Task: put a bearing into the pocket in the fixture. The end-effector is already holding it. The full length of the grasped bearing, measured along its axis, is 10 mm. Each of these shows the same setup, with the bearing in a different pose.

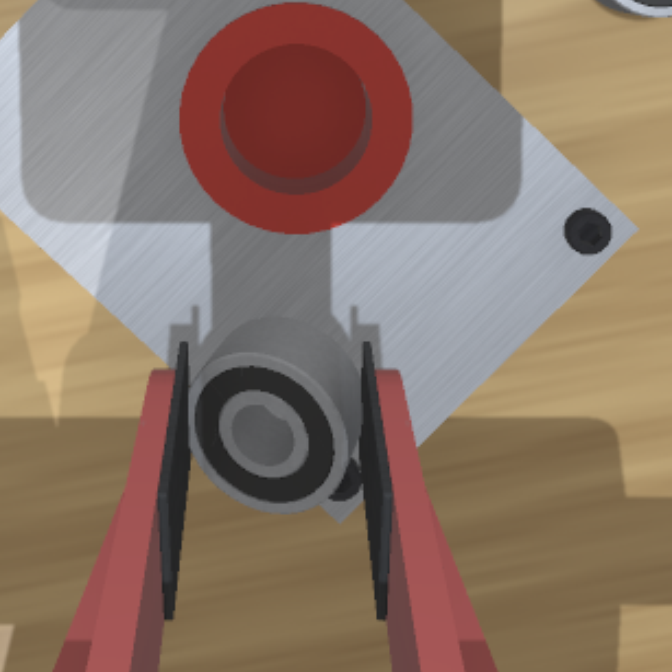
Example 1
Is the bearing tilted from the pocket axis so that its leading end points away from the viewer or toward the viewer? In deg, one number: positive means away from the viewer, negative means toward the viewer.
-5
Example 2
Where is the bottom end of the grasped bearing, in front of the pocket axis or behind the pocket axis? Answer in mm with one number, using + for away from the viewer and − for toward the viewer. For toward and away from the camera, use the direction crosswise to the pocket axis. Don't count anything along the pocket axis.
33.3
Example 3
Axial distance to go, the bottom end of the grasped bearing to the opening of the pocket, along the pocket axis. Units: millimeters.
Can't tell exactly from nearly end-on: about 12 to 26 mm. A side view would settle it.

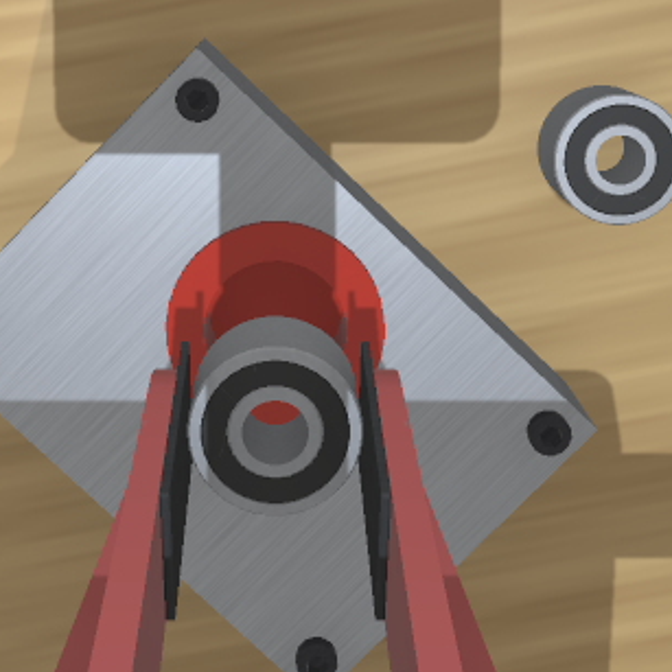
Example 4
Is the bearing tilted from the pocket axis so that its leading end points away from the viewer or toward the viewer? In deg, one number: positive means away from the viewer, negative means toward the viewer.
0
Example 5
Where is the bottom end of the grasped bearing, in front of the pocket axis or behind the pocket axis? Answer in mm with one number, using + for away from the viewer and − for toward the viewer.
0.0
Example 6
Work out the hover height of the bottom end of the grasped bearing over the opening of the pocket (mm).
20.9 mm

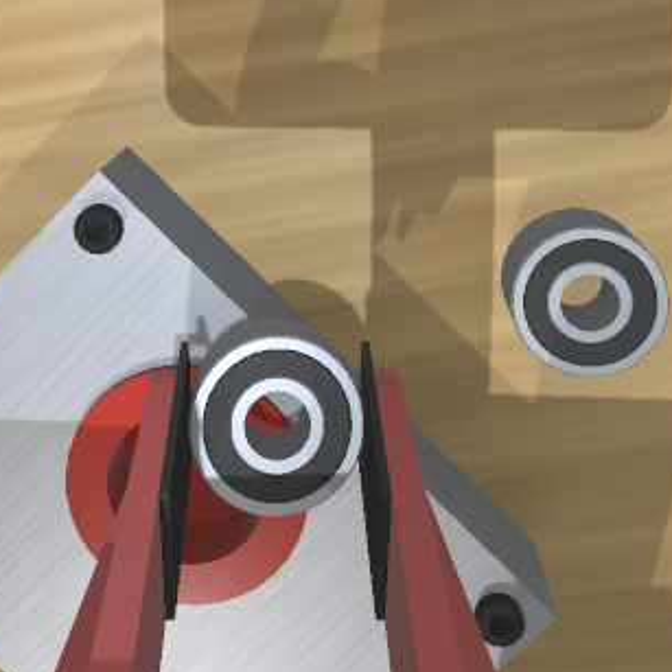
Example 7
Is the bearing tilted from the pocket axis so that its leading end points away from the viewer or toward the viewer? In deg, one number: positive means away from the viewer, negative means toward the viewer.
11
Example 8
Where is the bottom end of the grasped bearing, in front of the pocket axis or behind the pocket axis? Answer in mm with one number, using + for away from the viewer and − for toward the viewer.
-17.0
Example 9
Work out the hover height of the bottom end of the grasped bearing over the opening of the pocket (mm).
3.3 mm

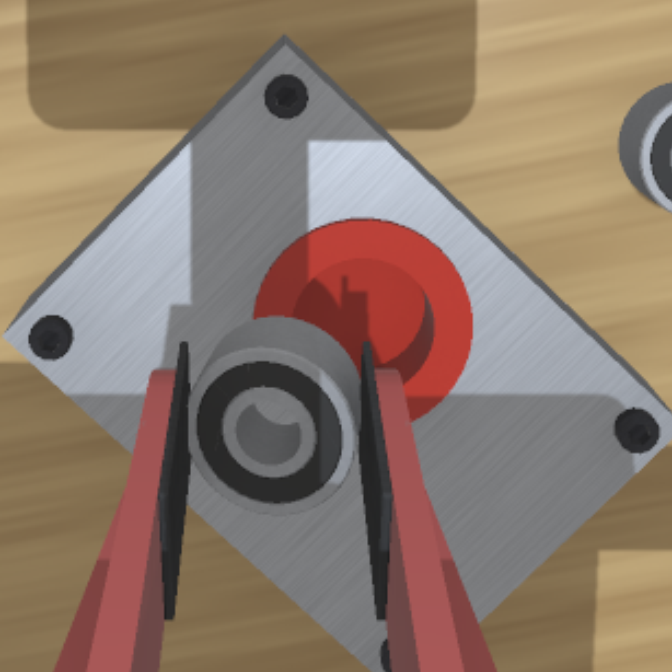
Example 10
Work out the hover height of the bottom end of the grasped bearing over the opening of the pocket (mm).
20.2 mm

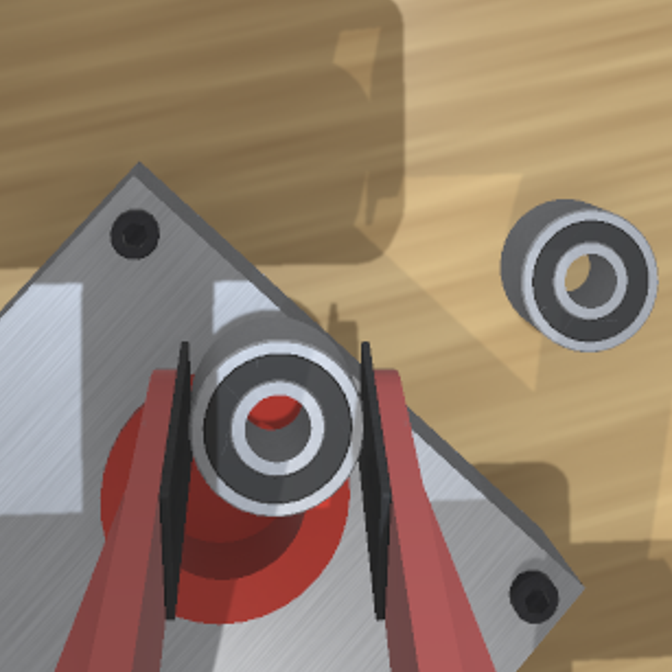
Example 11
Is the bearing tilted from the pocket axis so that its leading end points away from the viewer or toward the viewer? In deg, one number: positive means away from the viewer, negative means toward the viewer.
0
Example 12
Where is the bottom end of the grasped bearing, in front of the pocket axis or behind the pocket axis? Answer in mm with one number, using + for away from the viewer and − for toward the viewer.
-13.5
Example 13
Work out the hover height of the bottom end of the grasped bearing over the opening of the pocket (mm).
4.5 mm

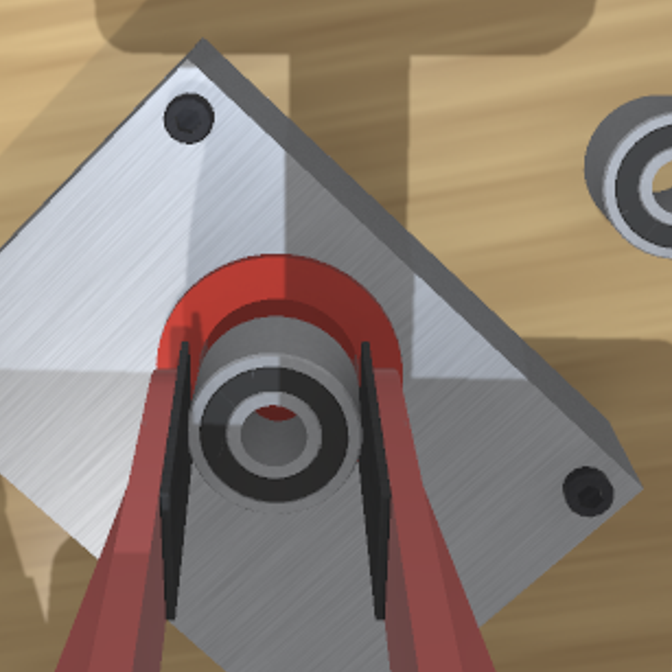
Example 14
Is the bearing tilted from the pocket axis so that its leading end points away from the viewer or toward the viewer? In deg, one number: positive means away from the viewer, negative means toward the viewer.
0
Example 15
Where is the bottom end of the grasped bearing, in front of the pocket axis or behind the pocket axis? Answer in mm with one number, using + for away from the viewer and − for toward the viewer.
-0.1
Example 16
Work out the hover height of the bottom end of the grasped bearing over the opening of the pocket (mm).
4.7 mm

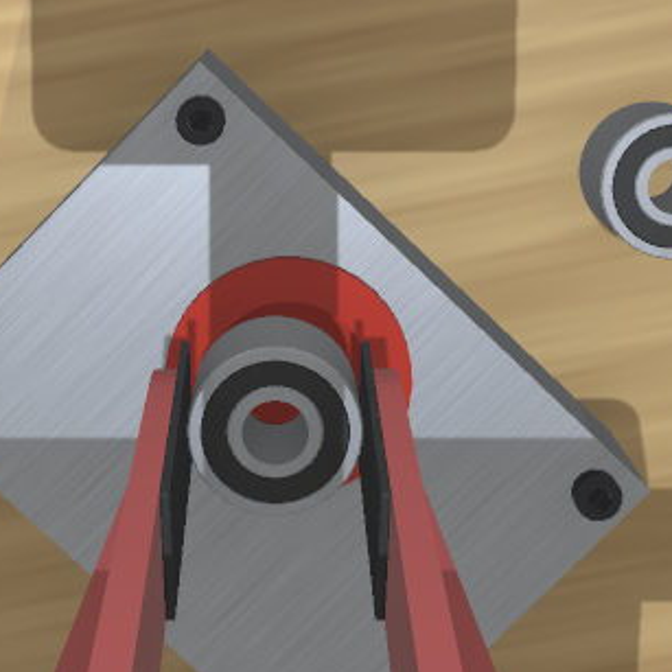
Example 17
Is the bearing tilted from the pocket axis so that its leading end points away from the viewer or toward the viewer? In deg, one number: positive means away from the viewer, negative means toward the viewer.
0
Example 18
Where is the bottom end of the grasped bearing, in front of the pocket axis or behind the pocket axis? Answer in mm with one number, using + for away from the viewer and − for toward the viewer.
-0.1
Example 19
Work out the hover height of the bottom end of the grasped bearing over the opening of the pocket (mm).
4.4 mm
